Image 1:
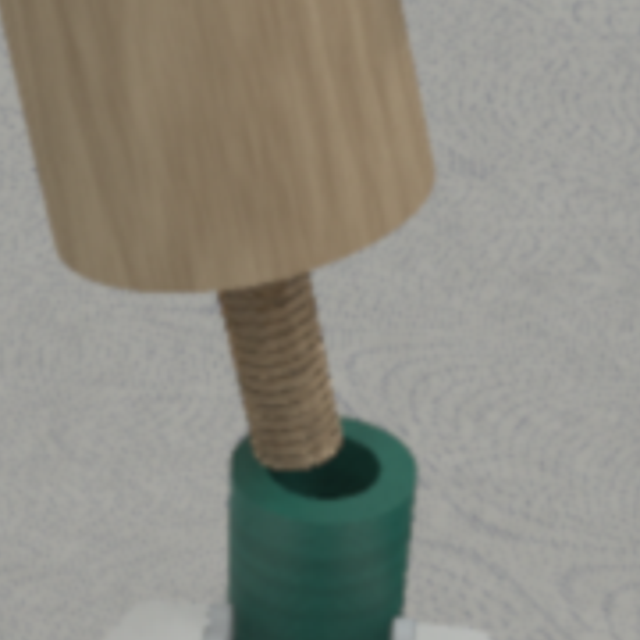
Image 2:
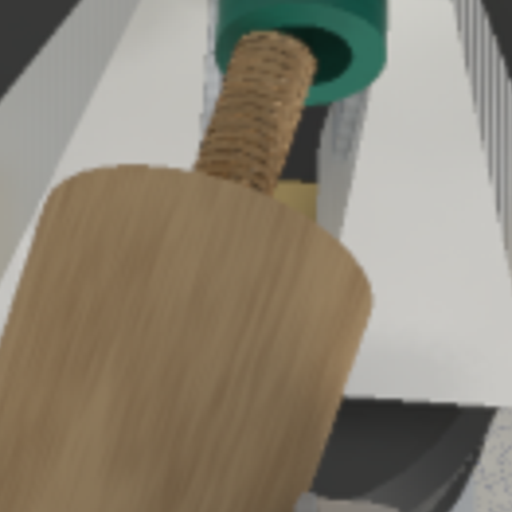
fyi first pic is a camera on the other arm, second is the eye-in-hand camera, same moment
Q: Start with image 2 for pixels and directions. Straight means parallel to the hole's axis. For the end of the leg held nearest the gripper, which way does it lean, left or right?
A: left

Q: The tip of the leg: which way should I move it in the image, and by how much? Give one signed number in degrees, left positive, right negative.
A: 13°

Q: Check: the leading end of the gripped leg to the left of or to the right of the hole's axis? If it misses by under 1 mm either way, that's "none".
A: Left

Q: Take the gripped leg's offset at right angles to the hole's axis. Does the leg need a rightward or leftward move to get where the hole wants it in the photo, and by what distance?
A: Rightward, 2 mm

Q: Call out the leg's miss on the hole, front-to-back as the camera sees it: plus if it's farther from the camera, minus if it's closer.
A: -1 mm

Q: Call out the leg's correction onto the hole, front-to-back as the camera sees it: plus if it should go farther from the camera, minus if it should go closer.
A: +1 mm
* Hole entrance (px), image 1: [324, 465]
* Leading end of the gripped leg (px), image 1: [298, 445]
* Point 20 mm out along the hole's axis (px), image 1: [342, 181]
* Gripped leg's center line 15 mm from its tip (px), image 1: [253, 238]
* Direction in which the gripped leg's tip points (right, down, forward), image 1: [0.15, 0.83, 0.54]
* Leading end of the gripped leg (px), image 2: [275, 55]
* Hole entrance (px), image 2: [300, 56]
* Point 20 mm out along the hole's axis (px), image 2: [288, 306]
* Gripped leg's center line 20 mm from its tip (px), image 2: [194, 295]
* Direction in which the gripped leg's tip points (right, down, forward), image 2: [0.30, -0.86, 0.42]
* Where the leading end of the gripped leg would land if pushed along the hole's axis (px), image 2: [276, 46]
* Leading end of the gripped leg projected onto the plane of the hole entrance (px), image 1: [298, 454]
